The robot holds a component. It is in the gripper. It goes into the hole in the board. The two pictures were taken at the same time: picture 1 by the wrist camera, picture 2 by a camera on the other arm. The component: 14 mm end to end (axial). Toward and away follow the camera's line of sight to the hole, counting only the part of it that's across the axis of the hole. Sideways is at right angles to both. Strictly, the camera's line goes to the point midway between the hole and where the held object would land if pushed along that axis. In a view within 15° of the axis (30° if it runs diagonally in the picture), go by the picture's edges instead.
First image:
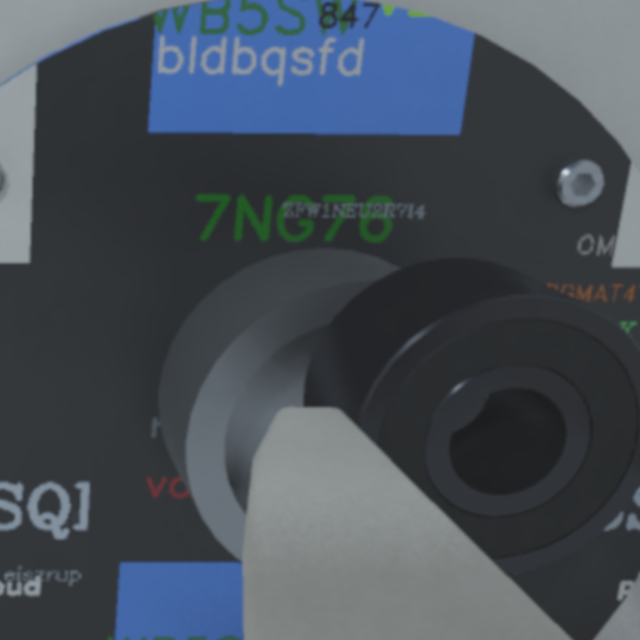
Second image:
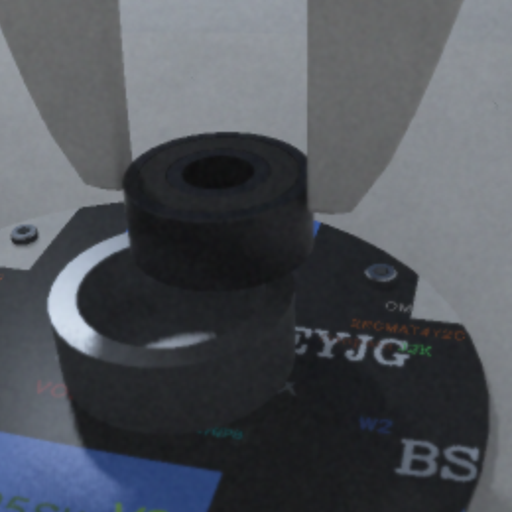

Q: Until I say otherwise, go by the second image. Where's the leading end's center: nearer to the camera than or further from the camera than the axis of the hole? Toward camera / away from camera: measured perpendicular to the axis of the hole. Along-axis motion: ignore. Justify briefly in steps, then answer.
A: The second image: leading end at (222, 238), hole at (170, 287)
The first image: leading end at (439, 388), hole at (354, 442)
Let g be the gap along the axis, d the offset away from the second image's camera, and s the offset to the right in the second image
s ≈ 10.0 mm
In the second image it looks 7.8 mm out along the axis: 0.83 g + 0.56 d - 0.02 s = 7.8
In the first image it looks 1.3 mm out along the axis: 0.6 g - 0.73 d + 0.33 s = 1.3
Solving: g = 5.0 mm, d = 6.9 mm
Answer: further

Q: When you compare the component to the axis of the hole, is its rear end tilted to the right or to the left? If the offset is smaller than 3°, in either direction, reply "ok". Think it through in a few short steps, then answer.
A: Leading end at (222, 238)
10 mm back along its center line: (219, 190)
If it were straight, that would be at (219, 190)
The difference has a component of 0.0 px to the left
At about 5.71 px/mm, that's 0.0 / 5.71 = 0.0 mm
Its rear end leans asin(0.0 / 10) = 0° that way
Answer: ok
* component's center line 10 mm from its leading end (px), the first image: (487, 426)
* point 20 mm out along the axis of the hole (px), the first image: (438, 530)
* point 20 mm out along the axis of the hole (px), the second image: (160, 188)
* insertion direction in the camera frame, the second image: [-0.03, 0.83, 0.56]
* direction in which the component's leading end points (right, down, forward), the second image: [-0.03, 0.83, 0.56]
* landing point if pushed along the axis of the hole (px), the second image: (223, 262)
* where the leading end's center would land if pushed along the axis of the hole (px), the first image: (417, 371)

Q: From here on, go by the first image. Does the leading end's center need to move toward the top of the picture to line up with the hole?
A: no

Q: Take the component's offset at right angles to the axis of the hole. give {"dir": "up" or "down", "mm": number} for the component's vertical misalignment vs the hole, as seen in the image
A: {"dir": "up", "mm": 12.0}
